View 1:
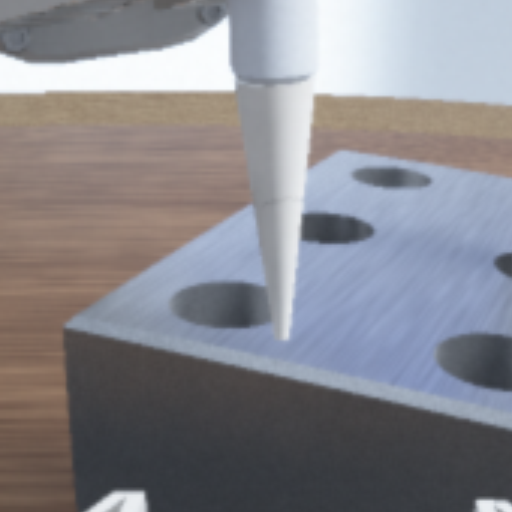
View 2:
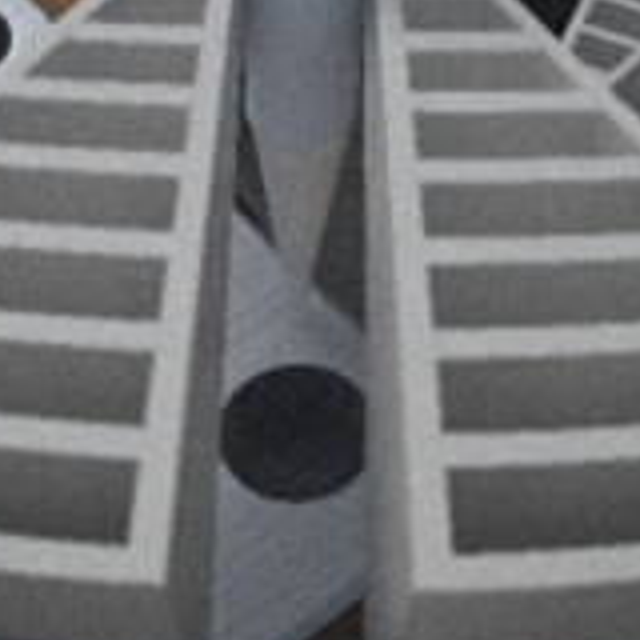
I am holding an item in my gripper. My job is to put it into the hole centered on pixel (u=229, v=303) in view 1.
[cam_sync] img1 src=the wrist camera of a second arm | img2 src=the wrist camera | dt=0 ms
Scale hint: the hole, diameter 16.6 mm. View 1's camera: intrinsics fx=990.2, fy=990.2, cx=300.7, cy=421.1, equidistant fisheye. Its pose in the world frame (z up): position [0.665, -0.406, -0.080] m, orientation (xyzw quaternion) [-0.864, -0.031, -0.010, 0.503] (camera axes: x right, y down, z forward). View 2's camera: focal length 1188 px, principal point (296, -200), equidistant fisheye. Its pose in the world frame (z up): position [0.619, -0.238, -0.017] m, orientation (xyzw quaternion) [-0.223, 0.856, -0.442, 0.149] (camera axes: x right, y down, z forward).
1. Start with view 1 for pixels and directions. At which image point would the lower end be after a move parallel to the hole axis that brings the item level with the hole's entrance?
(280, 349)
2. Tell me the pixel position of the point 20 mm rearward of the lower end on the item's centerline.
(277, 182)
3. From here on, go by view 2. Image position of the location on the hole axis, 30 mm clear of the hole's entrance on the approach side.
(276, 283)
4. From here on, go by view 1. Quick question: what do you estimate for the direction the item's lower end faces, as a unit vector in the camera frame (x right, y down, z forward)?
[0.02, 0.85, 0.52]
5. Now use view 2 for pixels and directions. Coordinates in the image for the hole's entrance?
(297, 431)
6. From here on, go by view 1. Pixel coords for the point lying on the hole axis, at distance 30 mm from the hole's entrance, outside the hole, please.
(234, 87)
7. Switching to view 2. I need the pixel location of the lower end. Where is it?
(296, 299)
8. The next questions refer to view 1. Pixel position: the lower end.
(281, 337)
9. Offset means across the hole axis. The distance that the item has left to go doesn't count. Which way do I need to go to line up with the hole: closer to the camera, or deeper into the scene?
Deeper into the scene.
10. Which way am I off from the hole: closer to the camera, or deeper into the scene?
Closer to the camera.
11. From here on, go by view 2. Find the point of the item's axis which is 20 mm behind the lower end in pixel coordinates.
(299, 194)
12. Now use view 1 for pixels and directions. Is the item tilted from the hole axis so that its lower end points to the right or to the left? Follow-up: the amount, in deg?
right, 4°
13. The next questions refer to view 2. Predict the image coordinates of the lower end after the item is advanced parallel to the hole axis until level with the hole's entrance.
(297, 307)
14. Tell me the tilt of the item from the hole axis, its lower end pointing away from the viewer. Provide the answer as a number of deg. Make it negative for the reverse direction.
1
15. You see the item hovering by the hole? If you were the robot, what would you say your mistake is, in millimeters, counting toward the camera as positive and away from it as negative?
-16 mm
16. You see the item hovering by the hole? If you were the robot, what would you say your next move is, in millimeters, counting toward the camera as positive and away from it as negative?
+16 mm
